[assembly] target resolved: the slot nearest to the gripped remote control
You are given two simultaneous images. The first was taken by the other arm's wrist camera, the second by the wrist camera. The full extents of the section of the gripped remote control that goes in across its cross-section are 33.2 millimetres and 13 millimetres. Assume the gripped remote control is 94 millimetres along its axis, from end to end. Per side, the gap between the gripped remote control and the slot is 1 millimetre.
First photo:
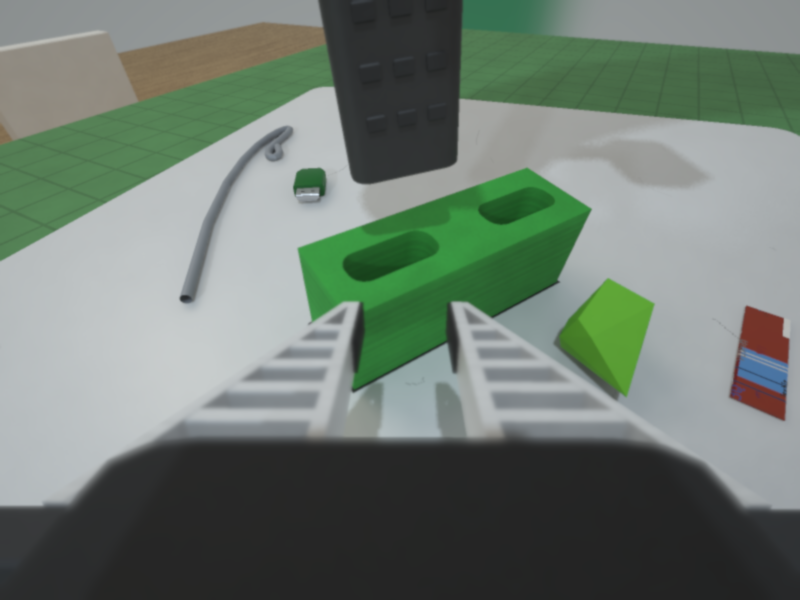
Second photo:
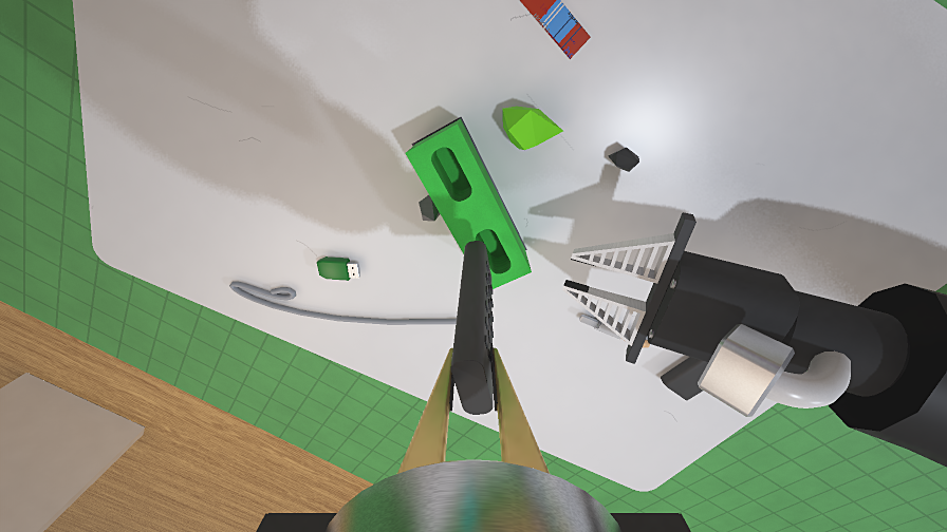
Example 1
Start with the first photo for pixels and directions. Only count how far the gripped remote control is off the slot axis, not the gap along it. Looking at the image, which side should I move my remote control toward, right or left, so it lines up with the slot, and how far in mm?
Left, 2.5 mm

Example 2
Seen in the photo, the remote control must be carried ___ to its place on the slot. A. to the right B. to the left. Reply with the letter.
B

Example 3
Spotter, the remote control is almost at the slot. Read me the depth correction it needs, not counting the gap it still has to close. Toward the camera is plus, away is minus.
+10.5 mm

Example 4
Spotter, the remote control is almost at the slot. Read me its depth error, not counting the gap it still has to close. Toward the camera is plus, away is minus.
-10.5 mm

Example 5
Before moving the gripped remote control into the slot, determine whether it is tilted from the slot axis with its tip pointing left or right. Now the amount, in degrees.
right, 7°

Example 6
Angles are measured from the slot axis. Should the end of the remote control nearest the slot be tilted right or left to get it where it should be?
left

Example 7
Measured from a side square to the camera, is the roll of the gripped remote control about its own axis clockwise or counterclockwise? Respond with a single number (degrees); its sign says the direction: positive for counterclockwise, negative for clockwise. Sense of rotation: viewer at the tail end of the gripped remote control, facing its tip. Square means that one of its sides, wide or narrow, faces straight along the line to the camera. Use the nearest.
+14

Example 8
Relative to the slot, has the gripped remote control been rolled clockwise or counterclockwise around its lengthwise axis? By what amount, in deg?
clockwise, 17°

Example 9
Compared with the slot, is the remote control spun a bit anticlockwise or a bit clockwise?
clockwise

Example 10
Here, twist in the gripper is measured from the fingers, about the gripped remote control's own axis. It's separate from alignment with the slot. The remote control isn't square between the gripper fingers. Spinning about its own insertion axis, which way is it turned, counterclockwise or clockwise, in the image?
counterclockwise
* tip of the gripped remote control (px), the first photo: (404, 165)
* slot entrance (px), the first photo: (392, 254)
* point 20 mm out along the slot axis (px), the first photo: (394, 204)
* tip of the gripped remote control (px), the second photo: (478, 264)
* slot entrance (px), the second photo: (493, 252)
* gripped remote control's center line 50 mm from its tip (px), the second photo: (476, 317)
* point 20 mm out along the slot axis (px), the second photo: (494, 264)
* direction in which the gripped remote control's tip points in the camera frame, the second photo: [0.04, -0.54, 0.84]
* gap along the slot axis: 26.8 mm
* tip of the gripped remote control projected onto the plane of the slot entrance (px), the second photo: (478, 247)
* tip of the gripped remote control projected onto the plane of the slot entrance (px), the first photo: (400, 235)

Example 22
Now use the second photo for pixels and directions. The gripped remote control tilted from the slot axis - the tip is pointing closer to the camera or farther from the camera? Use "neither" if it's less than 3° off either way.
closer

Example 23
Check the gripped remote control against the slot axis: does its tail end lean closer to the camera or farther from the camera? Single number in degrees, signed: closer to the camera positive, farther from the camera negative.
-7
